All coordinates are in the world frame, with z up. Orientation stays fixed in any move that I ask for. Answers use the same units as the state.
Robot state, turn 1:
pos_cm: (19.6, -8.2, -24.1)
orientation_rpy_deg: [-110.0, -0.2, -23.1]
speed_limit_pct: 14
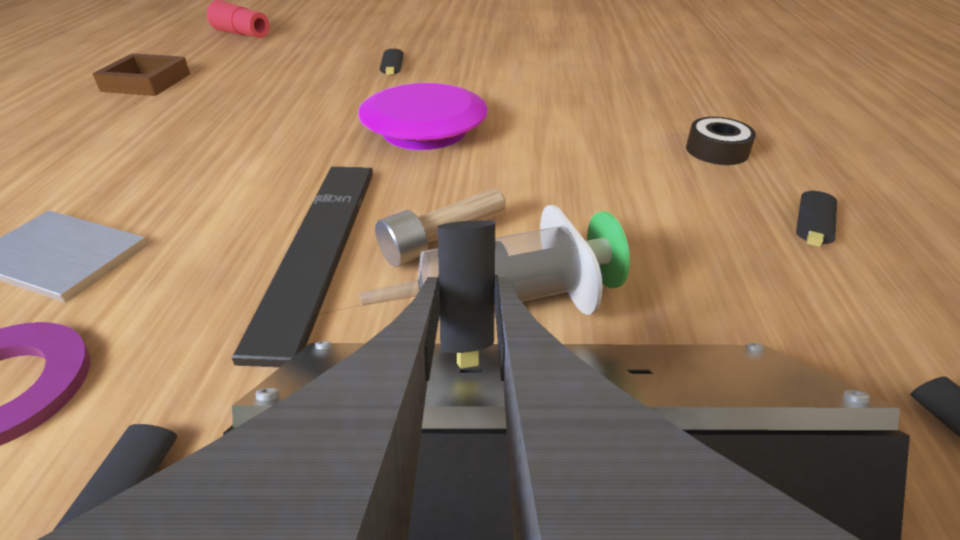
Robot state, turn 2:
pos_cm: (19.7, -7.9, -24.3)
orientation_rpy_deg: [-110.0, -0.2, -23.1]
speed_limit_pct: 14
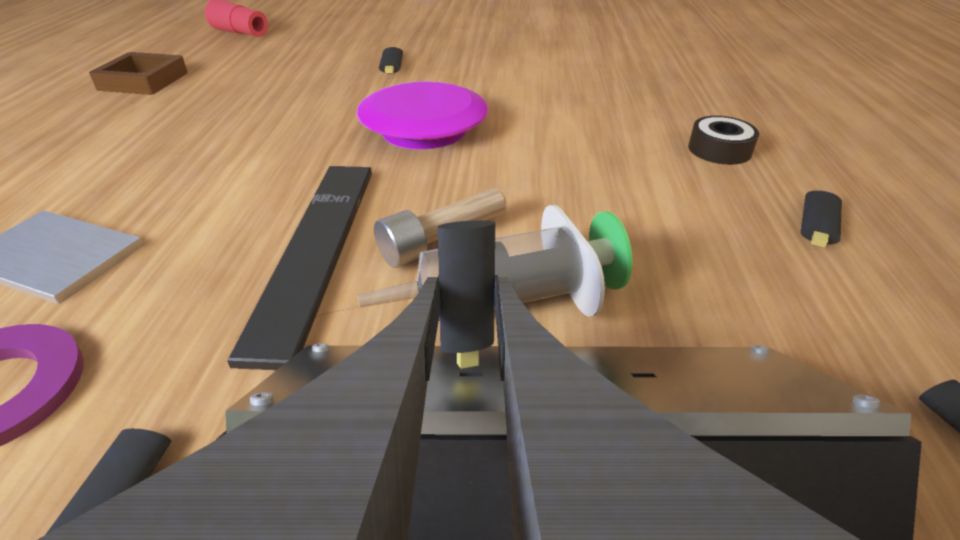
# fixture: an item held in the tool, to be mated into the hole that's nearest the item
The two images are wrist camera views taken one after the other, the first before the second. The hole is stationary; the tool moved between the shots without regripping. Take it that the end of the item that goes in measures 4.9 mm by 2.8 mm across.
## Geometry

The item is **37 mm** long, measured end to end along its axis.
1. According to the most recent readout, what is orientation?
[-110.0, -0.2, -23.1]
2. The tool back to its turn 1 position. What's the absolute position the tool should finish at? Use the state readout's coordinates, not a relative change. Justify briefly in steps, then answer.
Now at (19.7, -7.9, -24.3)
Move by (-0.1, -0.3, 0.2)
x: 19.7 - 0.1 = 19.6
y: -7.9 - 0.3 = -8.2
z: -24.3 + 0.2 = -24.1
So: (19.6, -8.2, -24.1)
